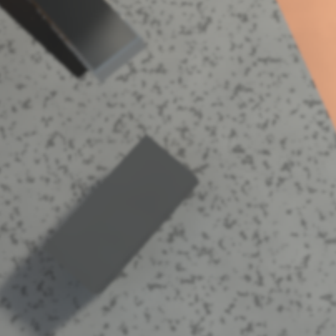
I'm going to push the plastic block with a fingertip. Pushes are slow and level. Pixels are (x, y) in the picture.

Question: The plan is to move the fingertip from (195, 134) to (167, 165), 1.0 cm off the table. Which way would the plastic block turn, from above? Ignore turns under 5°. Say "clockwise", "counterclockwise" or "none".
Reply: none
